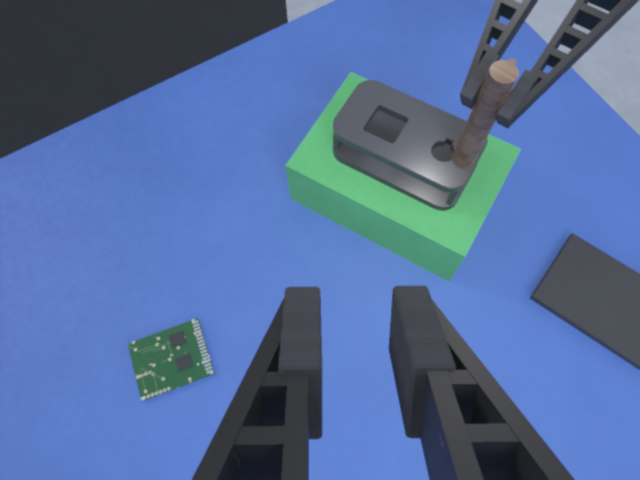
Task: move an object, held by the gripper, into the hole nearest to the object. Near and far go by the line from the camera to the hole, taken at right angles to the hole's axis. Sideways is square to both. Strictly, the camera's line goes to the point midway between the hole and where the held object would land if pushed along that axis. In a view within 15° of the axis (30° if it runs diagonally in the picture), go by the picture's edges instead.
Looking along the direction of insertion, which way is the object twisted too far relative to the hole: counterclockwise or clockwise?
clockwise
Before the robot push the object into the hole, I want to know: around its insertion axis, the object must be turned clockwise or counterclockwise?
Counterclockwise
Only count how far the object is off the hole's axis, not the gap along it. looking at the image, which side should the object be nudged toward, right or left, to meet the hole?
left
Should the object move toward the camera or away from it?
away
